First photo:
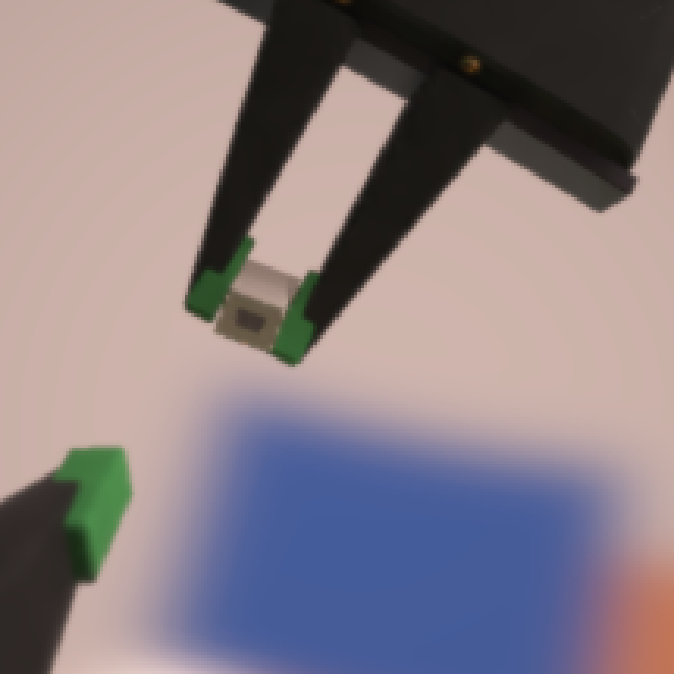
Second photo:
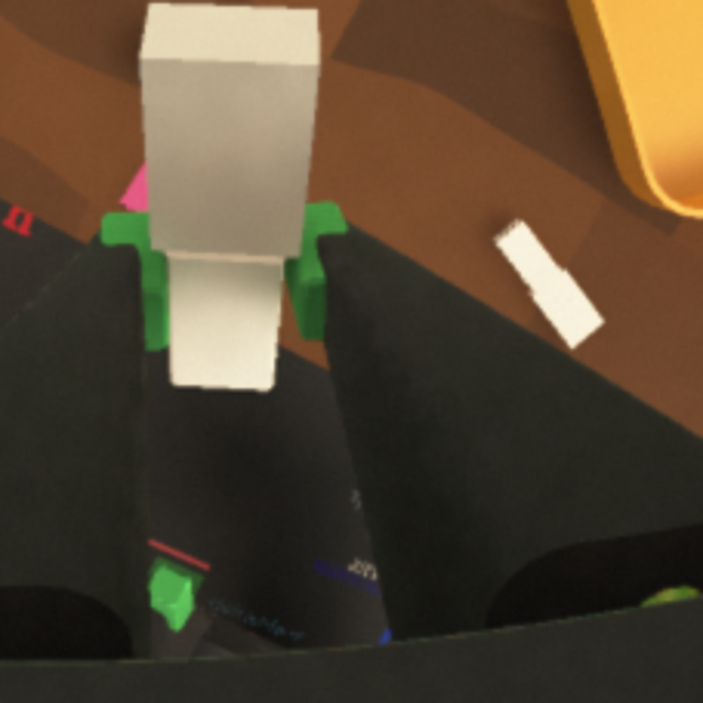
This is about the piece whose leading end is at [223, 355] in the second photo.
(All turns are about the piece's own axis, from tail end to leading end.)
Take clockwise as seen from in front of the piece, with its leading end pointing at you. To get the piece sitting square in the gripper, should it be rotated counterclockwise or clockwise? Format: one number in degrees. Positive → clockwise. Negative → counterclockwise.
7
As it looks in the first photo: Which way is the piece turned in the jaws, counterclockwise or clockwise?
counterclockwise
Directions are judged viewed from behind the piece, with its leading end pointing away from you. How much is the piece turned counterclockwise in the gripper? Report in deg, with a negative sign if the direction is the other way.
-7
